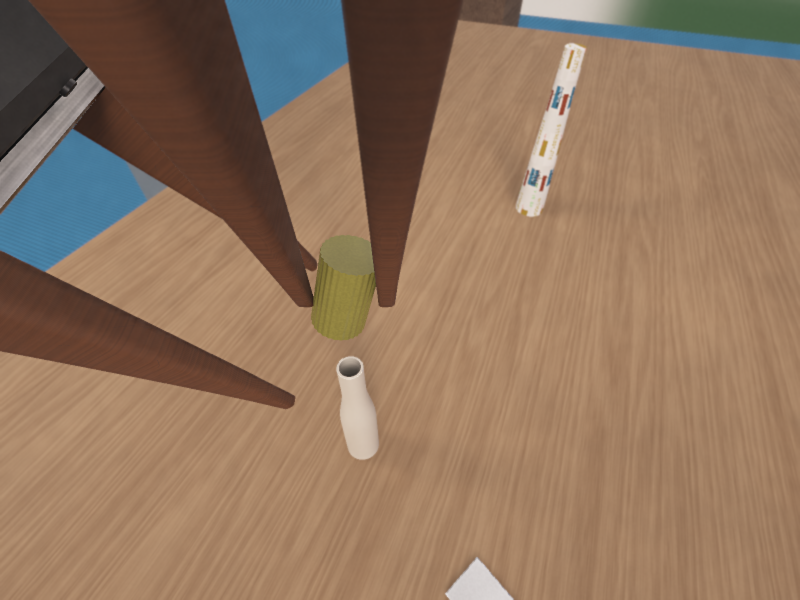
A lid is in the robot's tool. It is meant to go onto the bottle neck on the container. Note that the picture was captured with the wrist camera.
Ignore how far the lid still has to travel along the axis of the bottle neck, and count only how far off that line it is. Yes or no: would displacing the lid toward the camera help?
No
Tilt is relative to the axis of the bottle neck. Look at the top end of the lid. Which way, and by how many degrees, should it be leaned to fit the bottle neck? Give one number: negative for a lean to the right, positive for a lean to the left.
+15°
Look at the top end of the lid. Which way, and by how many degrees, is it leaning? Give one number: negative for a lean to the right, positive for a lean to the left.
-15°
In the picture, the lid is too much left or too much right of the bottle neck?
Too much left
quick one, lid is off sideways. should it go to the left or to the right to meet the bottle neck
to the right
